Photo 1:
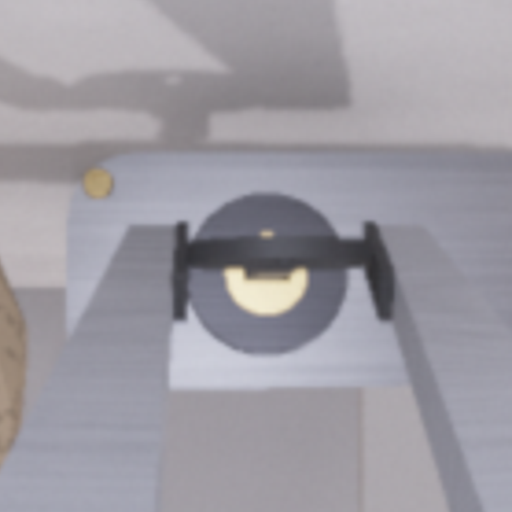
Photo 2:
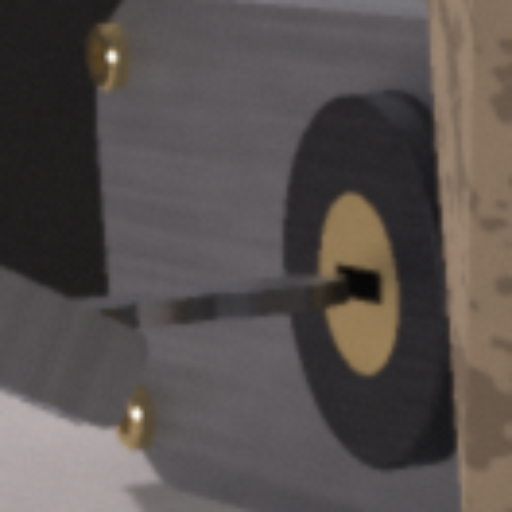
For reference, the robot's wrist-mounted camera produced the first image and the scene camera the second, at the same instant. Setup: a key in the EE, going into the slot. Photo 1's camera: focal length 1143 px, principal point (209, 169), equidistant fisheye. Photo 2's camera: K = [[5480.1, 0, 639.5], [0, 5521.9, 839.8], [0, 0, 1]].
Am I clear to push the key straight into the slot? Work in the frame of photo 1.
Yes. It's lined up and straight, so guide it straight in.
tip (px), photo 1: (267, 272)
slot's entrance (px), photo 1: (266, 273)
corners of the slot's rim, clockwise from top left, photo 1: (243, 266), (290, 266), (290, 281), (243, 281)
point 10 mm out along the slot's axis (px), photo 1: (269, 269)
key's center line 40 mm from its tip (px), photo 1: (282, 252)
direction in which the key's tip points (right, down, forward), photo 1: [0.00, 0.16, 0.99]
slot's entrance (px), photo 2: (359, 284)
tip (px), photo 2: (342, 288)
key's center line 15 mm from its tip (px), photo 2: (158, 309)
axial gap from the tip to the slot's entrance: 1.4 mm
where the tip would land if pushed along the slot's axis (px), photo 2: (359, 286)
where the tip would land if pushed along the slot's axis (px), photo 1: (267, 272)
